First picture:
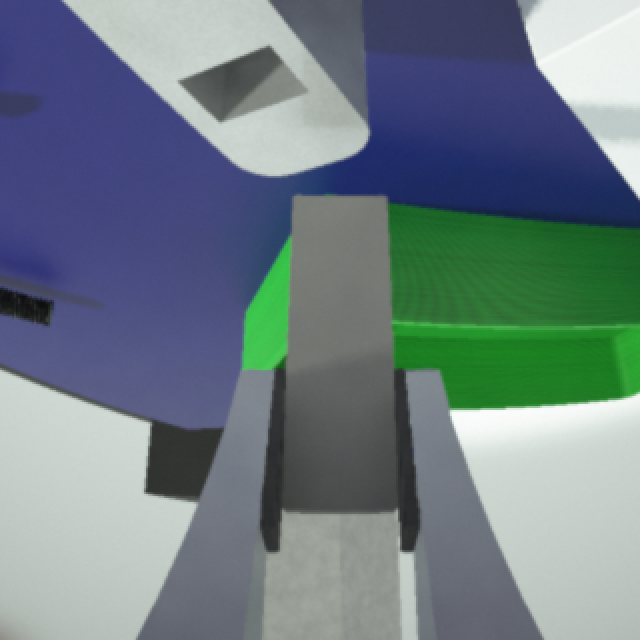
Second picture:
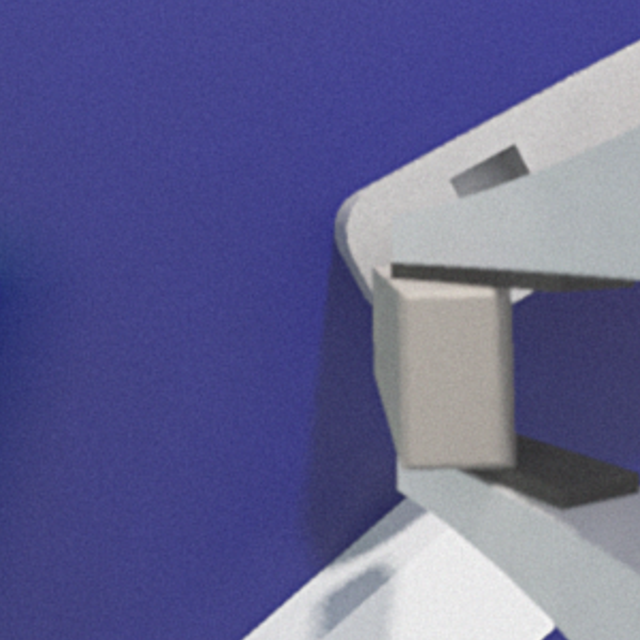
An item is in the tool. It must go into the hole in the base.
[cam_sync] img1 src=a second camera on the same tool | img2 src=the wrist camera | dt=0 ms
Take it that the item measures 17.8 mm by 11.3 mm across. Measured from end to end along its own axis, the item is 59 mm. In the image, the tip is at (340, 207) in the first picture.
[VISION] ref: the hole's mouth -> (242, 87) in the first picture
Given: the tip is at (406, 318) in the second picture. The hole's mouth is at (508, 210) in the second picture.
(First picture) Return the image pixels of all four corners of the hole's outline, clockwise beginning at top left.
(176, 81), (269, 44), (309, 92), (219, 123)
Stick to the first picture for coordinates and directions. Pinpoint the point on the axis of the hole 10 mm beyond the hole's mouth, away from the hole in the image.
(237, 129)
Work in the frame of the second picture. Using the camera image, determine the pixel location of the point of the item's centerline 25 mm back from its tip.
(422, 337)
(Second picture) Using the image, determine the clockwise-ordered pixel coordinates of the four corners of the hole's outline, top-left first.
(448, 179), (514, 143), (567, 240), (501, 277)
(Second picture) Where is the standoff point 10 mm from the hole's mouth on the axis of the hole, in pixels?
(523, 209)
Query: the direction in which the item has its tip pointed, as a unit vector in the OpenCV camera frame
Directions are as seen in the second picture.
[-0.03, 0.02, 1.00]
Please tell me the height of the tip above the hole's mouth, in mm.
13.3
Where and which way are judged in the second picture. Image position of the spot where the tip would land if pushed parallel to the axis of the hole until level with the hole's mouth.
(396, 310)
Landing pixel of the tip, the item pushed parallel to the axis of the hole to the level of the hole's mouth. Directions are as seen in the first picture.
(339, 152)
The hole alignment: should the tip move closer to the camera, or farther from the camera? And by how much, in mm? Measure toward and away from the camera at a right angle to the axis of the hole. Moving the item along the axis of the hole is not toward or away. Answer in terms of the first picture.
19.8 mm closer
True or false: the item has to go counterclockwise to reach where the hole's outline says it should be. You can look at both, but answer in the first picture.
True.
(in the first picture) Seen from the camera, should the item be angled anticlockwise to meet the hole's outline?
Yes
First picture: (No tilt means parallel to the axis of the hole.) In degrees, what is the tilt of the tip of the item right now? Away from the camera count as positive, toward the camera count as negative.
-3°
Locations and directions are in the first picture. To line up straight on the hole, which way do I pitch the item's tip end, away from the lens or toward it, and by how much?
Away from the lens, 3°
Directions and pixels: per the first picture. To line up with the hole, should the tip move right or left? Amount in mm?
19.6 mm left
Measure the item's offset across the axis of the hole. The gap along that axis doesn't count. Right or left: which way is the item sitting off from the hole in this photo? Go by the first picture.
right
